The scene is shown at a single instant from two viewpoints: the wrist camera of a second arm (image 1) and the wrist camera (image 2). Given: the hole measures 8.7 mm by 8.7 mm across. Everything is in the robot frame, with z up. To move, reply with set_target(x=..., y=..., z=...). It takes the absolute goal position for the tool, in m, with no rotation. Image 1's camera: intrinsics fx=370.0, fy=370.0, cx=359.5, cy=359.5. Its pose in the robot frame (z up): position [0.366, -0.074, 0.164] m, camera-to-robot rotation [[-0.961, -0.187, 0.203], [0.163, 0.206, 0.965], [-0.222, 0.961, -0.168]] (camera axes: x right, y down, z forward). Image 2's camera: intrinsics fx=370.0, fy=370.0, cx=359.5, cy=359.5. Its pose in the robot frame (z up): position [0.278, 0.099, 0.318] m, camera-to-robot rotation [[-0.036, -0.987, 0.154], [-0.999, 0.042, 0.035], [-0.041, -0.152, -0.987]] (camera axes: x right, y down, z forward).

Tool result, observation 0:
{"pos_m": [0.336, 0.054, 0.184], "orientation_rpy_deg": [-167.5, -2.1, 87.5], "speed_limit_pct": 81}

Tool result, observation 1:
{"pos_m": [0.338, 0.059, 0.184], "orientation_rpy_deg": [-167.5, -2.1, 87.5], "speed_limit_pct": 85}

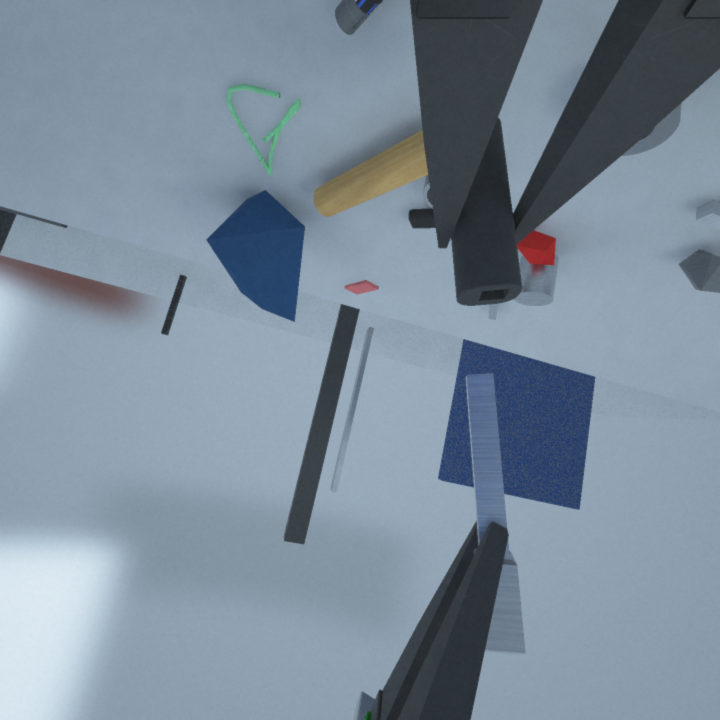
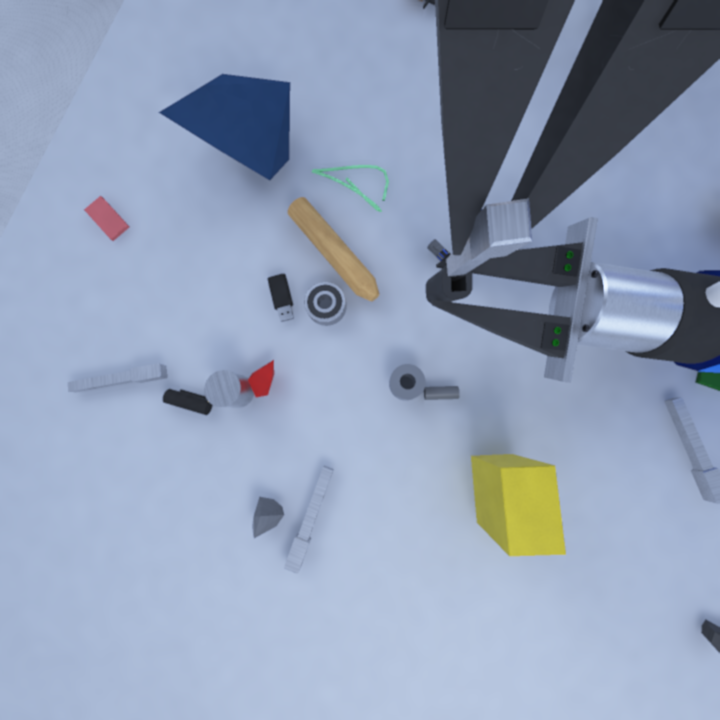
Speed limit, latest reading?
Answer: 85%

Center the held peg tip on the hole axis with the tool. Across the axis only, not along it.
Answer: set_target(x=0.332, y=0.052, z=0.182)

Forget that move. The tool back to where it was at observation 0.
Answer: set_target(x=0.336, y=0.054, z=0.184)
